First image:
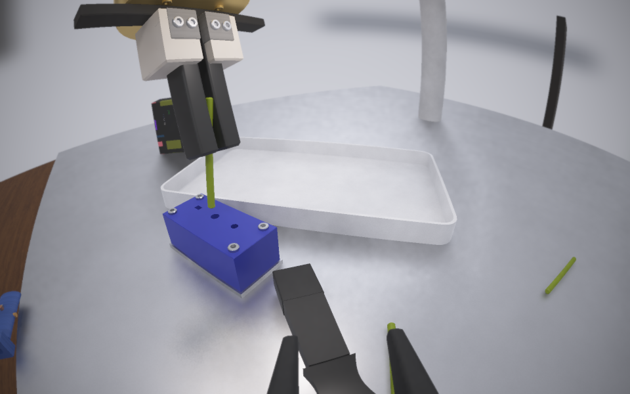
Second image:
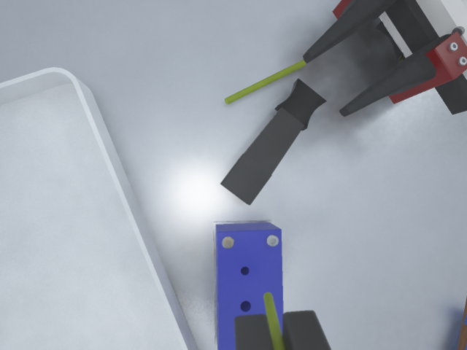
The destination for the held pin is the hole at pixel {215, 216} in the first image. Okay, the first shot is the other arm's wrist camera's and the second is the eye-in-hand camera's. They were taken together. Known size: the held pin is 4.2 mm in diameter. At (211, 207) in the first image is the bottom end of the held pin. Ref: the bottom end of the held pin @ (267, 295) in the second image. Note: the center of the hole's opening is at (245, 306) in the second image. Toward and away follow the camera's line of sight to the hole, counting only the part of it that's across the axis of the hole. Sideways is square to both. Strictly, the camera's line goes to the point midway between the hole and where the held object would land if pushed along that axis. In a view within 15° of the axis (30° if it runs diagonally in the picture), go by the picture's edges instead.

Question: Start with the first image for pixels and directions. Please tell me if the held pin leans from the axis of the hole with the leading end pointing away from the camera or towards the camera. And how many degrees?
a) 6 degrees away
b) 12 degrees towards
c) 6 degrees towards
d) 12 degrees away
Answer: c
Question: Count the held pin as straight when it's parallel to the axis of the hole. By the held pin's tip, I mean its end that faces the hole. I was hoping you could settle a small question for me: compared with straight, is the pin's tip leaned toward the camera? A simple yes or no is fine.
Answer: Yes
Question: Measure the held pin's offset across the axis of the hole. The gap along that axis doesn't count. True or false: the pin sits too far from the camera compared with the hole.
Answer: False
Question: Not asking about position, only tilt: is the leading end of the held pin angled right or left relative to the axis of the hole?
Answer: left
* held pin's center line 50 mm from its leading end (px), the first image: (208, 117)
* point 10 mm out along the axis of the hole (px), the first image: (212, 202)
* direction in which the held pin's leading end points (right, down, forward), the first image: [-0.07, 0.93, 0.36]
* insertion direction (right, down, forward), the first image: [0.00, 0.88, 0.48]
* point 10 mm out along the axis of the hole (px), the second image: (248, 316)
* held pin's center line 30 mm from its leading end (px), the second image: (276, 335)
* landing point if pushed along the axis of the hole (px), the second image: (261, 283)
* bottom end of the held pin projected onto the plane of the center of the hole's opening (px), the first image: (215, 228)
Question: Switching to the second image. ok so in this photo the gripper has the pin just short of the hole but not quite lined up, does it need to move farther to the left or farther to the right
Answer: farther to the left
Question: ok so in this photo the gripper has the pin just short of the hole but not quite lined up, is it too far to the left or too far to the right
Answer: too far to the right
